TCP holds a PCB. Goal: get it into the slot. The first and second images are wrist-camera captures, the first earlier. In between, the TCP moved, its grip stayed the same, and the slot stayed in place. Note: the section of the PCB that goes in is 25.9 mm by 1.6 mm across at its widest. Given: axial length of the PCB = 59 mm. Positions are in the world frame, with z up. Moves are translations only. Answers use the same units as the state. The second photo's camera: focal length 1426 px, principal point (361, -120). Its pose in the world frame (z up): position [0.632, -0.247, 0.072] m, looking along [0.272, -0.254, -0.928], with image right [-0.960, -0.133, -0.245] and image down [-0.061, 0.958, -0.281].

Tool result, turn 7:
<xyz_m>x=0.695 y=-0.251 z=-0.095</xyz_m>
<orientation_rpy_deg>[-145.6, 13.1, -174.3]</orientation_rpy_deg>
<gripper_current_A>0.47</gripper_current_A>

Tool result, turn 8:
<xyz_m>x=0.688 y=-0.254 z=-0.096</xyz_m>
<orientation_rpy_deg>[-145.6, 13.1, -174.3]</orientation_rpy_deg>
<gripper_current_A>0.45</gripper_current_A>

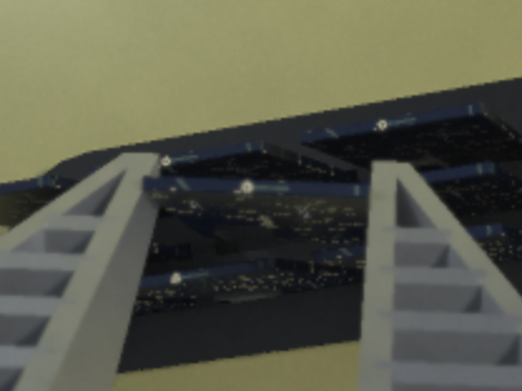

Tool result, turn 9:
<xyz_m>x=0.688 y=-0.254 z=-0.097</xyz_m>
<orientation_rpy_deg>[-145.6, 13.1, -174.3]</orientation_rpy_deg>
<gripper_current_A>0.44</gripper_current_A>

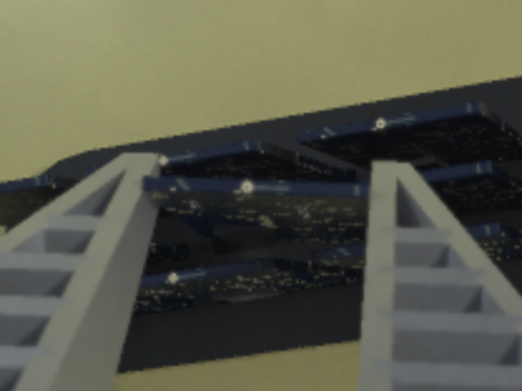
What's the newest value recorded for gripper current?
0.44 A
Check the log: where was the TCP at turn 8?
x=0.688 y=-0.254 z=-0.096
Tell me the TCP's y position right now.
-0.254
